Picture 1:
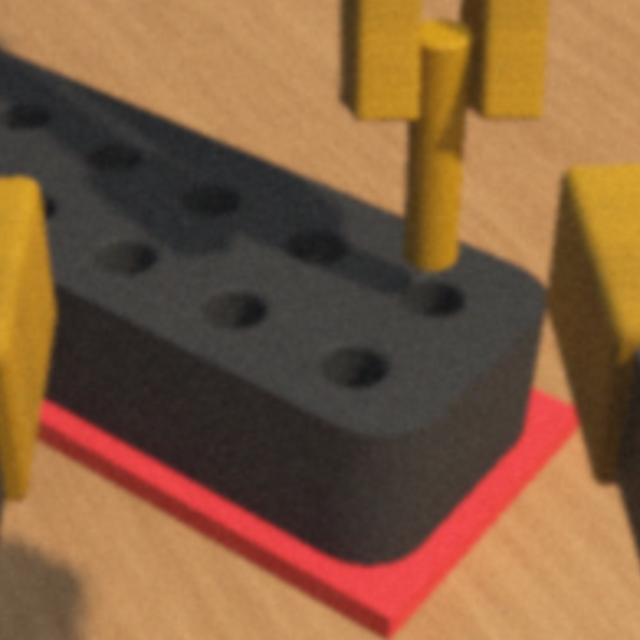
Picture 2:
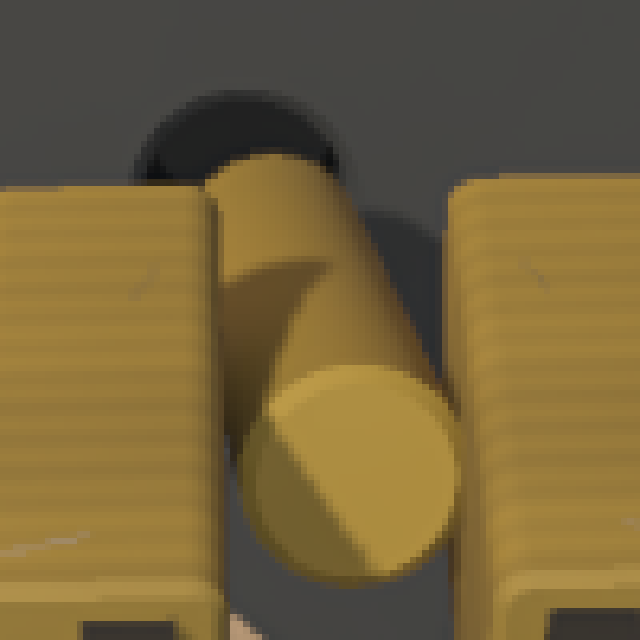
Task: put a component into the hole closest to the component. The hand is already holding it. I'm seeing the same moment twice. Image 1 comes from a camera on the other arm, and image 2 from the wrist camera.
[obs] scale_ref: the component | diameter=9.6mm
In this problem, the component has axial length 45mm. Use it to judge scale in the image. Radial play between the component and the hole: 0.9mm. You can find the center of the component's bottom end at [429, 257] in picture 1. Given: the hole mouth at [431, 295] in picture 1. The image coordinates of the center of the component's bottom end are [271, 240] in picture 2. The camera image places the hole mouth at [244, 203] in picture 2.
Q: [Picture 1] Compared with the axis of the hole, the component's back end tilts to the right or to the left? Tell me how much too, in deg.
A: left, 3 degrees

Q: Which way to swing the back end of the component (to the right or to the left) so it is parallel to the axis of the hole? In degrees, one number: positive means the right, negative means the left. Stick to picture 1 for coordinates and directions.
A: 3

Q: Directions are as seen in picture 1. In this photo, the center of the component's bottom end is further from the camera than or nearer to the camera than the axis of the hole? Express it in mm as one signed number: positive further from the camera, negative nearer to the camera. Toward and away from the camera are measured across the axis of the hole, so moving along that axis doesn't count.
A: 0

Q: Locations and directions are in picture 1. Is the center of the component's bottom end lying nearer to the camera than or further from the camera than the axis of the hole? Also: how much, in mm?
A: 0 mm

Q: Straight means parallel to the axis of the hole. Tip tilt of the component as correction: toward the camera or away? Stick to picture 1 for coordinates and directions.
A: As correction, the tip should be tilted 3° toward the camera.

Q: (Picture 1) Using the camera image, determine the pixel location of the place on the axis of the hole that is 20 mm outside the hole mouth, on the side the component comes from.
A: [443, 201]

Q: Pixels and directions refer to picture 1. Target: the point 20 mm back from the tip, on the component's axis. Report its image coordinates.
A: [434, 161]

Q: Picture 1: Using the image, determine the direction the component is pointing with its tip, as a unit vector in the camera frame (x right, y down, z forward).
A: [0.01, 0.79, 0.61]

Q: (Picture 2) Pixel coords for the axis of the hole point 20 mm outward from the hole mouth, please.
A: [249, 300]

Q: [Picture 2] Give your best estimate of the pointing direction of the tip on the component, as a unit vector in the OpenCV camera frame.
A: [-0.09, -0.28, 0.96]

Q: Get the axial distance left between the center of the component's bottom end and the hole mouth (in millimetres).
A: 8 mm

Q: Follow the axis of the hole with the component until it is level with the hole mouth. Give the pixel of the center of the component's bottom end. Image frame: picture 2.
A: [268, 202]

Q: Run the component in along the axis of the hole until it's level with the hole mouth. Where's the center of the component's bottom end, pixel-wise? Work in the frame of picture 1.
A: [424, 295]
